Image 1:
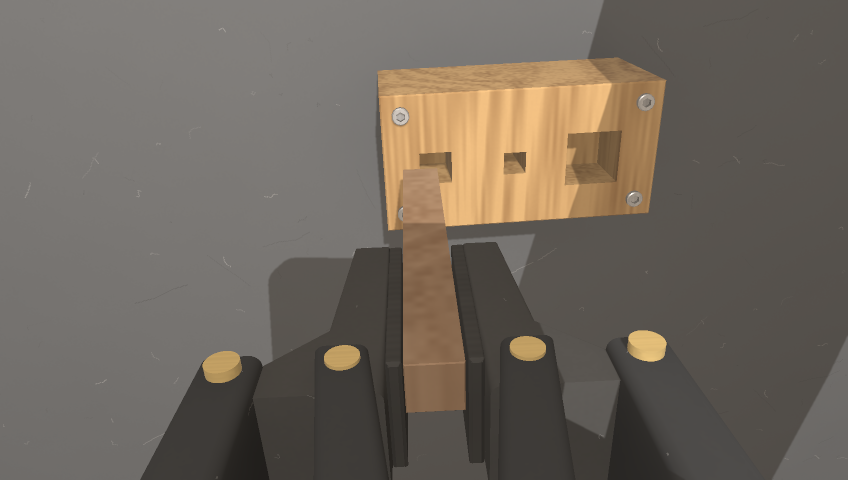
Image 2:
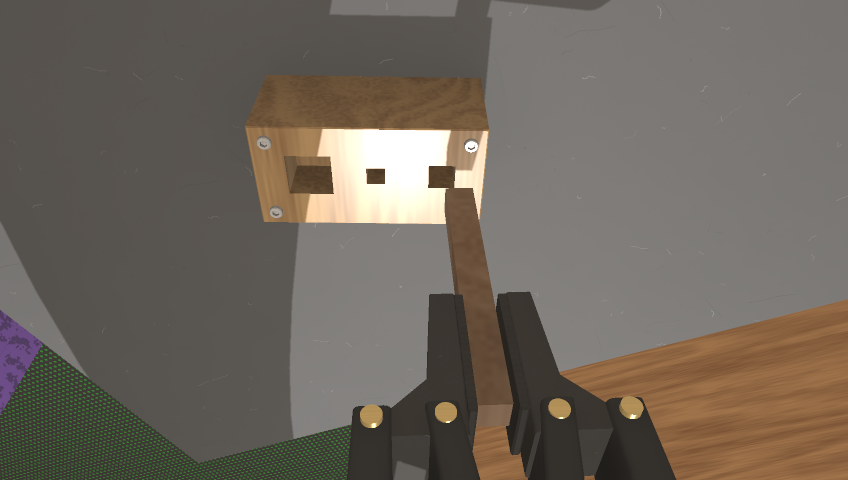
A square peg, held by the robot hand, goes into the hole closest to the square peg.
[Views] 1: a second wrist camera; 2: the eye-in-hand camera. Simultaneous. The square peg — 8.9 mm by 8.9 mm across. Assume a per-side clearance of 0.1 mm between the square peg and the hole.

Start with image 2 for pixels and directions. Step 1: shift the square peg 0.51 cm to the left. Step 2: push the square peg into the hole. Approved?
No. Swing the square peg's rear end 3 degrees to the left, pivoting on its tip. Then make that move, and push it straight in.
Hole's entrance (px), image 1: (435, 168)
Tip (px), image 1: (420, 184)
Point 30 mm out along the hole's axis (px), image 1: (447, 209)
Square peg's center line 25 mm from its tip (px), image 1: (423, 224)
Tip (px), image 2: (458, 198)
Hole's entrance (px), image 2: (441, 177)
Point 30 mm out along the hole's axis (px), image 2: (444, 233)
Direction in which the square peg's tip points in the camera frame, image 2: [-0.05, -0.65, 0.76]
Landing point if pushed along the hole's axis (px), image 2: (456, 177)
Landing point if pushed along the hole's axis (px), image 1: (417, 169)
